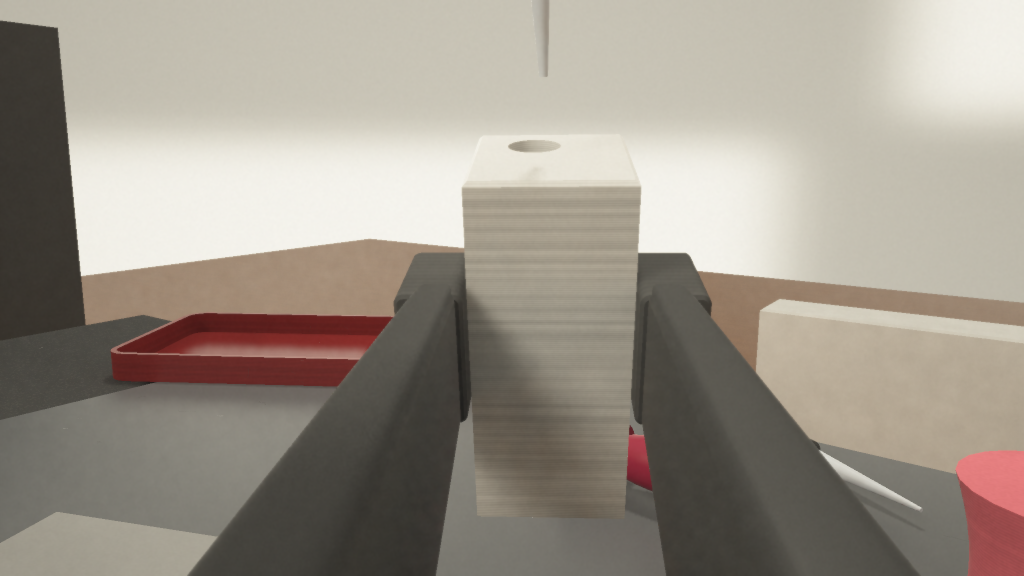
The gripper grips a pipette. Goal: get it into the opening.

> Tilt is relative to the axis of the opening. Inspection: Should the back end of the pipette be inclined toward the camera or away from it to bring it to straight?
The back end should be inclined 5° toward the camera.
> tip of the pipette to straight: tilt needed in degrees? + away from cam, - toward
+5°
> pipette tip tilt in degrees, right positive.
2
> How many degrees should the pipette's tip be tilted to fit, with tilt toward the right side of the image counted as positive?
-2°
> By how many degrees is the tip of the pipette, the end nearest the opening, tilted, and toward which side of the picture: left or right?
2° to the right
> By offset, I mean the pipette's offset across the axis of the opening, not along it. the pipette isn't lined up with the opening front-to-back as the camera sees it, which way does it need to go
back, away from the camera
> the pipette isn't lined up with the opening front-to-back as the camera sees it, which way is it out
forward, toward the camera
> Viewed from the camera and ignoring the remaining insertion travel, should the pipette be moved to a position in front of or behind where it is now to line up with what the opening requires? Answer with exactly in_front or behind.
behind
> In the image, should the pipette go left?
Yes
